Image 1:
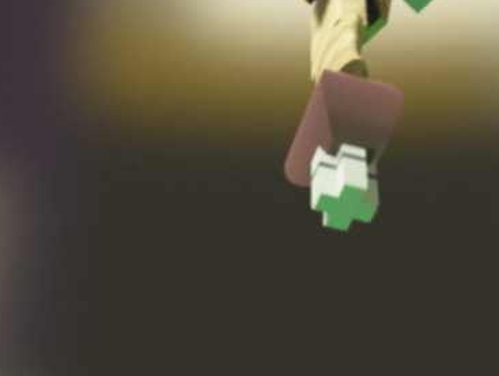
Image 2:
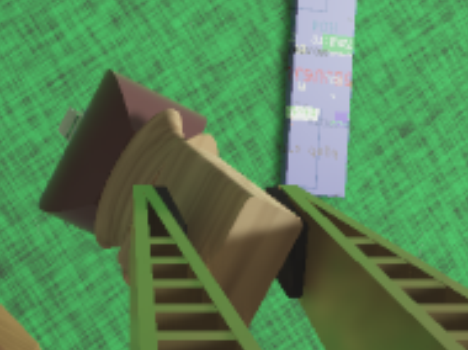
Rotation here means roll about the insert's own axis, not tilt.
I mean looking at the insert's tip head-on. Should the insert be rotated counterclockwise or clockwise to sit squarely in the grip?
Clockwise
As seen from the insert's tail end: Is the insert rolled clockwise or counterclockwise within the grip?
Clockwise
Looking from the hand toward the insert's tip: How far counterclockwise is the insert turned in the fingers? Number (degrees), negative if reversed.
-26.7
